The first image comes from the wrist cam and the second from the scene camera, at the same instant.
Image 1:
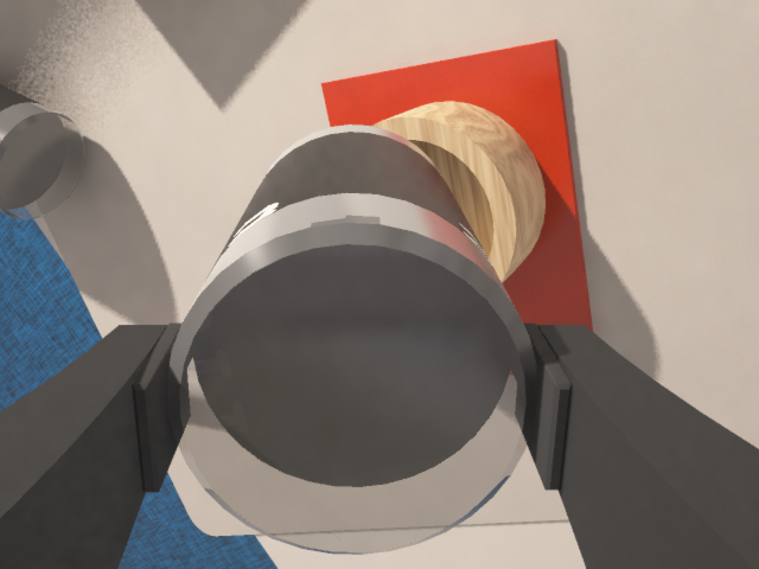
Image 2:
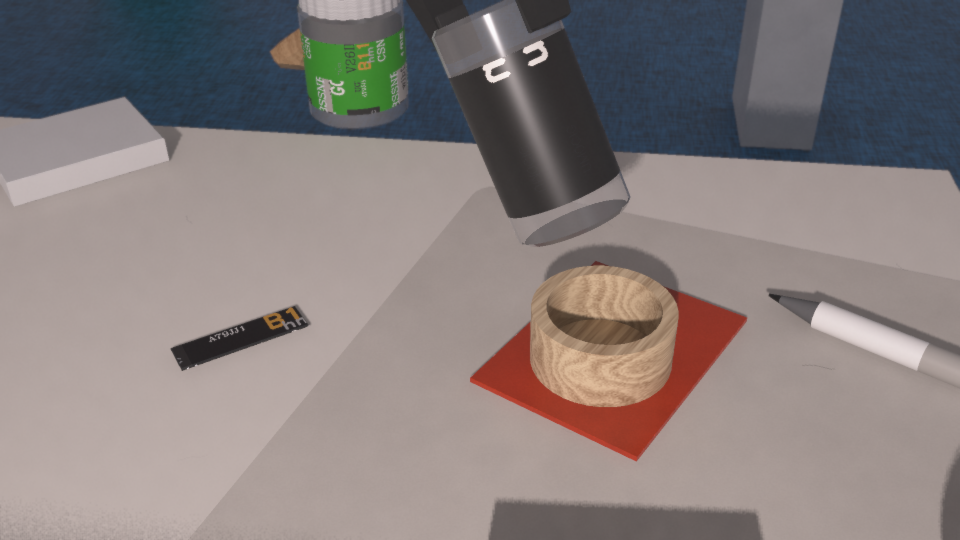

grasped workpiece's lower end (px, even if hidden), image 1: (354, 223)
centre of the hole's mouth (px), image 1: (415, 221)
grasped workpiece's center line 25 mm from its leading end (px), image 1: (354, 256)
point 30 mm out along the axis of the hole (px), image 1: (365, 254)
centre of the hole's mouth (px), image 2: (604, 307)
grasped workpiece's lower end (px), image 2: (575, 222)
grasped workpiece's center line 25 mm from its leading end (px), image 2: (551, 163)
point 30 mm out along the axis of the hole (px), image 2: (609, 248)
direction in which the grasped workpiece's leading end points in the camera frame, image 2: [0.39, 0.89, 0.23]
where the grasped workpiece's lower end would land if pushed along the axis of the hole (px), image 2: (570, 315)
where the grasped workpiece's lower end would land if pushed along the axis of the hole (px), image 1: (434, 177)
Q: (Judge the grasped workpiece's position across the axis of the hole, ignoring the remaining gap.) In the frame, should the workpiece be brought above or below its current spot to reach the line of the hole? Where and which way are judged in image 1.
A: Below
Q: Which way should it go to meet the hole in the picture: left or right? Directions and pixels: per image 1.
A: Left
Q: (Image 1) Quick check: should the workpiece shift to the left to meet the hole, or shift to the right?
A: It should shift to the left.
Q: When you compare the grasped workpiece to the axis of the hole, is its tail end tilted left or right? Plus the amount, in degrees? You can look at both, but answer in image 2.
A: 25° left
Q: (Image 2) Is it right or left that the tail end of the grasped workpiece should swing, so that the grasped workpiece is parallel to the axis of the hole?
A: right
